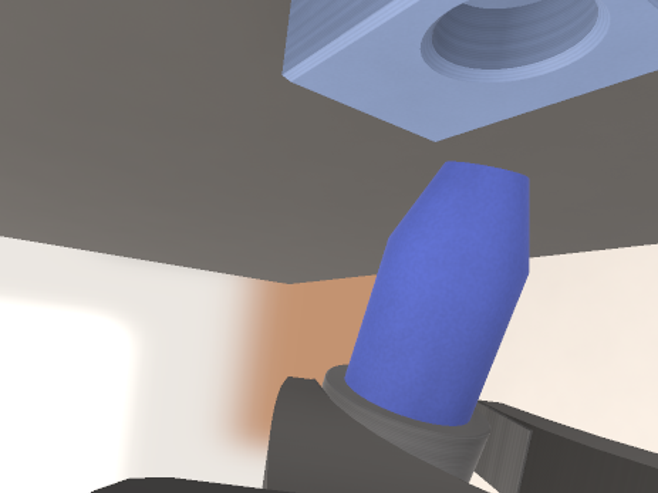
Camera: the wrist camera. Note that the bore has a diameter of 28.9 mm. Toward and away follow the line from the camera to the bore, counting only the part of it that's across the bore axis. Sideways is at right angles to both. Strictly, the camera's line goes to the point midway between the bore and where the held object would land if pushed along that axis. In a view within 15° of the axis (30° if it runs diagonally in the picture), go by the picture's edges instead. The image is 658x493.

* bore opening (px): [508, 41]
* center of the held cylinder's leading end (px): [485, 170]

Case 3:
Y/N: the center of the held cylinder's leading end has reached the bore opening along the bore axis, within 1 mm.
no
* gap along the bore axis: 25.2 mm
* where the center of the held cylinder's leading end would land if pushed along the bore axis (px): [501, 47]

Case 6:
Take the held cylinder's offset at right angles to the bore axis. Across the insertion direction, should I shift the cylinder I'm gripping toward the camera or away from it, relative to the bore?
I should shift it toward the camera.

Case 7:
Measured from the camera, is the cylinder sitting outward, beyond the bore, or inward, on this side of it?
Outward

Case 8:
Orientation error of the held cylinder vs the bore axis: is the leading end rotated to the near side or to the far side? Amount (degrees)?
12° to the near side

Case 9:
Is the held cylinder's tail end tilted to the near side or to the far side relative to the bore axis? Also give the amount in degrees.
12° to the far side

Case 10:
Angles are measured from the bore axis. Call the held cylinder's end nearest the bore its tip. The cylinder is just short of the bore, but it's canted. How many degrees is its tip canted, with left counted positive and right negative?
-12°

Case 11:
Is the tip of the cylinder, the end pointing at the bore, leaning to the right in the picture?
Yes

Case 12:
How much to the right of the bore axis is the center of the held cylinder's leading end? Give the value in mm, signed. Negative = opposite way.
-1.0

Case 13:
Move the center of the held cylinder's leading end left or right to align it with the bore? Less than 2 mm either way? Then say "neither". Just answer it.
neither
